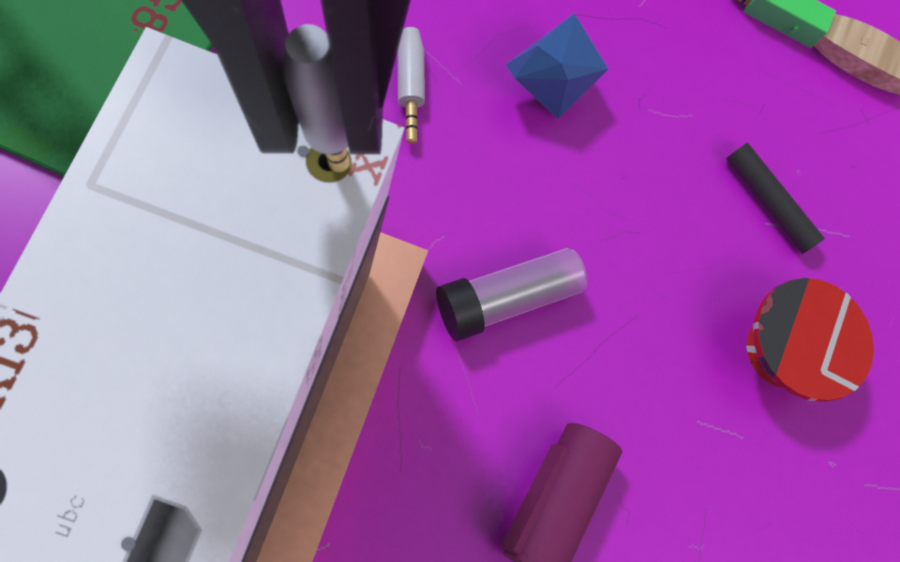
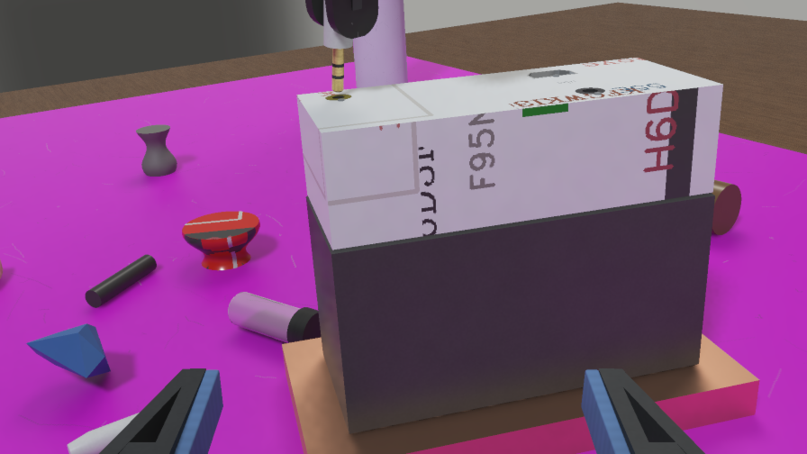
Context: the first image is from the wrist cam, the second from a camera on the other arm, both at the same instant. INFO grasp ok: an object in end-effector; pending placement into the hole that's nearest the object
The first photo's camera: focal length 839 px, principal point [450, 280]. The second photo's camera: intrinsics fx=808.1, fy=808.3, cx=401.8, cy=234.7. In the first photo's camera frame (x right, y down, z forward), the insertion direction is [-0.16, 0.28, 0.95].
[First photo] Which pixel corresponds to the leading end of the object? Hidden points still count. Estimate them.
[339, 163]

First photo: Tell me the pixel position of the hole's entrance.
[328, 161]

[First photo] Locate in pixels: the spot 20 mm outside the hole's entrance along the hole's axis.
[332, 106]

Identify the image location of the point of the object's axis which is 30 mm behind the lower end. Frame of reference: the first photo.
[316, 78]

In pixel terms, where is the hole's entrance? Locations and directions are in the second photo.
[338, 97]

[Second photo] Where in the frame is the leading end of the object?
[337, 91]

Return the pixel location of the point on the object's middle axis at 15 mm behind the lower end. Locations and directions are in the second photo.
[338, 41]

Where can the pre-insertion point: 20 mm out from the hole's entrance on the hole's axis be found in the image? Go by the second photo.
[332, 29]

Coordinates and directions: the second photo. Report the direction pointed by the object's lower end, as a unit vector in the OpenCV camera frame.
[-0.05, 0.88, 0.47]

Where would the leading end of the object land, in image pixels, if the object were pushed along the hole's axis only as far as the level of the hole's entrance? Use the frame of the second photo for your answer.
[338, 95]

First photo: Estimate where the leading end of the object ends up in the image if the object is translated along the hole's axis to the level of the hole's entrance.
[339, 167]

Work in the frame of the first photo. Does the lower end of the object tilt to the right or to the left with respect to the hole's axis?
Right

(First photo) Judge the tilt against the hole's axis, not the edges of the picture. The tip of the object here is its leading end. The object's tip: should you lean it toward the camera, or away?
toward

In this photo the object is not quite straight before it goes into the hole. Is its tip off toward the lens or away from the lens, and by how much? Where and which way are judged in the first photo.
Away from the lens, 2°

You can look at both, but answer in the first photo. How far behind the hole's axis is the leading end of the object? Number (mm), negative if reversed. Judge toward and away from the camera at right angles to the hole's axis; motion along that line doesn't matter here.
-0.8

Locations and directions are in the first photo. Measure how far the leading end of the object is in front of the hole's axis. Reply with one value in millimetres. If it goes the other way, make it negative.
+0.8
